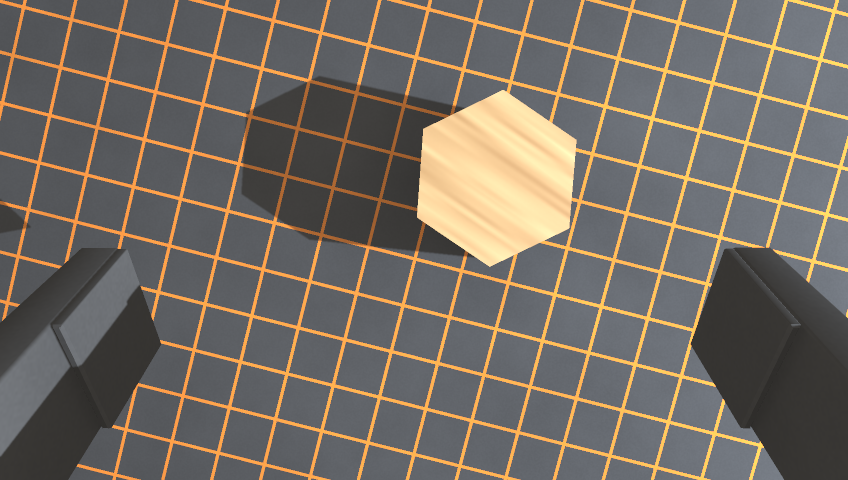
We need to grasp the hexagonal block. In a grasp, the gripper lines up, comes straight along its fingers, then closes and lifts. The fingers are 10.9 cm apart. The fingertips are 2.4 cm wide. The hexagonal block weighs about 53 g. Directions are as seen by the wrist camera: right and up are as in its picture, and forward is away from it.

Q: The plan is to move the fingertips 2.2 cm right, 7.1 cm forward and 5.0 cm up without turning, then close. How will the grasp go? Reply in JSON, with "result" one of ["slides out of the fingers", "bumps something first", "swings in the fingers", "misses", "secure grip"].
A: {"result": "secure grip"}

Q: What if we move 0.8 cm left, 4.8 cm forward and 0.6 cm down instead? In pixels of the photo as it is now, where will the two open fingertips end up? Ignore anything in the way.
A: [206, 301] and [588, 301]
